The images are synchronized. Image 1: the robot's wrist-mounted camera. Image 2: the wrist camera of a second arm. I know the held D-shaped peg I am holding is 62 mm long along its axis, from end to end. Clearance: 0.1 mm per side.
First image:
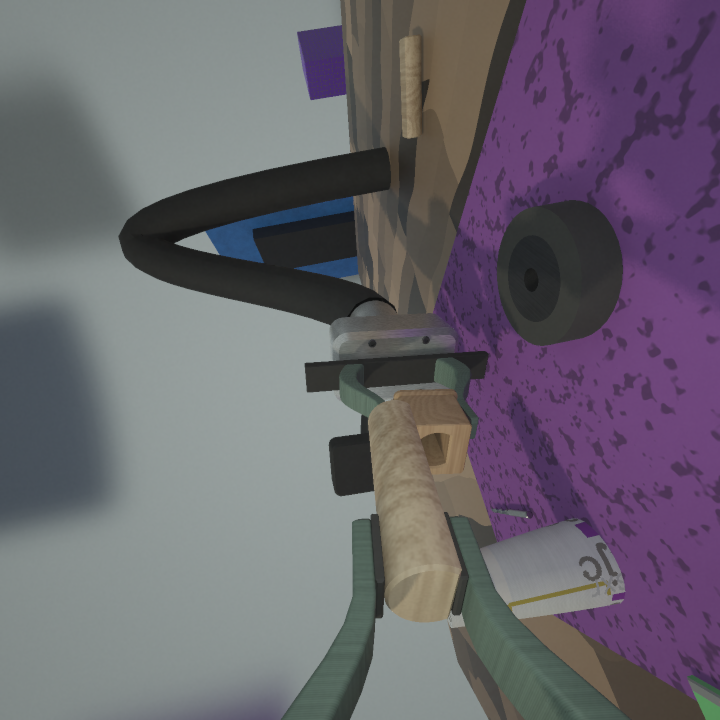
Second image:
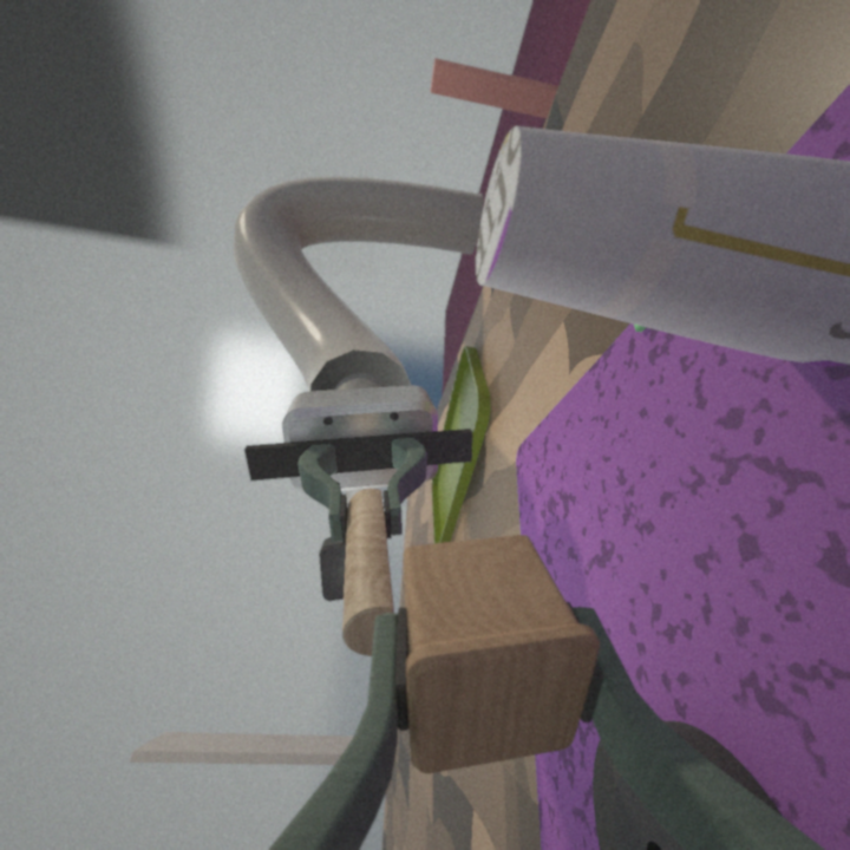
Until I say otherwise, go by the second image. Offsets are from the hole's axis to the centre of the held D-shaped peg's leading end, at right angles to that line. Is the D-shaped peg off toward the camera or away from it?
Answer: away
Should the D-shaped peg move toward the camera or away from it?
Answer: toward
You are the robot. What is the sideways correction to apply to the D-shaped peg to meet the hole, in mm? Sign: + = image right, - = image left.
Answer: +23.7 mm
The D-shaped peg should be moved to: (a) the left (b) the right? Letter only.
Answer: b
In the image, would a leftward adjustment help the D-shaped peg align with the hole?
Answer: No
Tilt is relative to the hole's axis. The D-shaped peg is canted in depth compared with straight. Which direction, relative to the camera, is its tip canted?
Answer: Toward the camera
